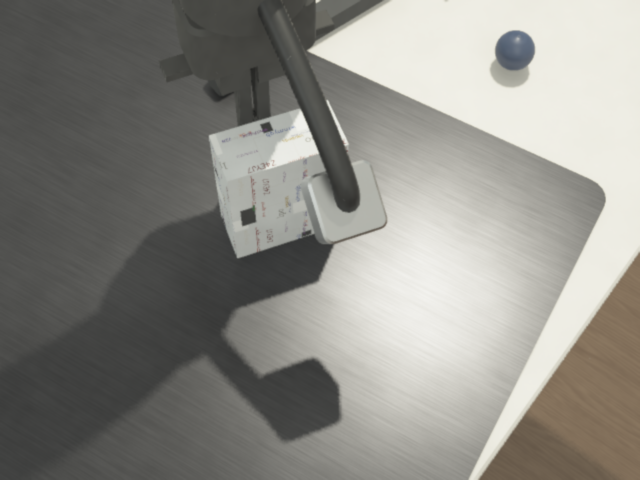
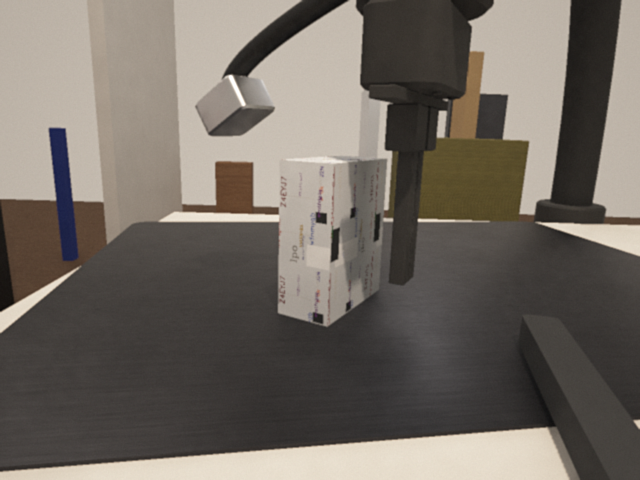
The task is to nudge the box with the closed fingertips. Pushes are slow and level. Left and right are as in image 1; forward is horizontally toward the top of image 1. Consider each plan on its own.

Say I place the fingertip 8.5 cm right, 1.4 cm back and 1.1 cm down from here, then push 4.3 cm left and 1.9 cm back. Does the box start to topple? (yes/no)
no

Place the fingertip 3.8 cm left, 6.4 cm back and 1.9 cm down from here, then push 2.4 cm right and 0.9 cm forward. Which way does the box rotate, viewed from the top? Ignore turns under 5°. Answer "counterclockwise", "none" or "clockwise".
none

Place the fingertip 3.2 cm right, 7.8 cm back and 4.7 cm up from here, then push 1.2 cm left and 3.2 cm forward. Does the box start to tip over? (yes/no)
yes
